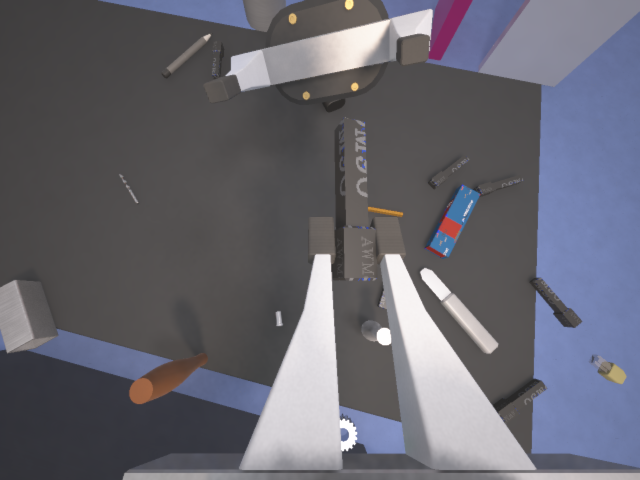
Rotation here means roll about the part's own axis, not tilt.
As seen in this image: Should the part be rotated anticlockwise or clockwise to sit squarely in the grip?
anticlockwise
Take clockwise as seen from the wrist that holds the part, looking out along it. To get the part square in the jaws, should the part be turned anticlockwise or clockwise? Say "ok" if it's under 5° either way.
anticlockwise
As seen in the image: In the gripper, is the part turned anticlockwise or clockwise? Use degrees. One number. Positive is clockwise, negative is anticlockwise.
+18
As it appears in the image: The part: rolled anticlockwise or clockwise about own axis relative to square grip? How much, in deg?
clockwise, 18°
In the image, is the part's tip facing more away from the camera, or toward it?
away
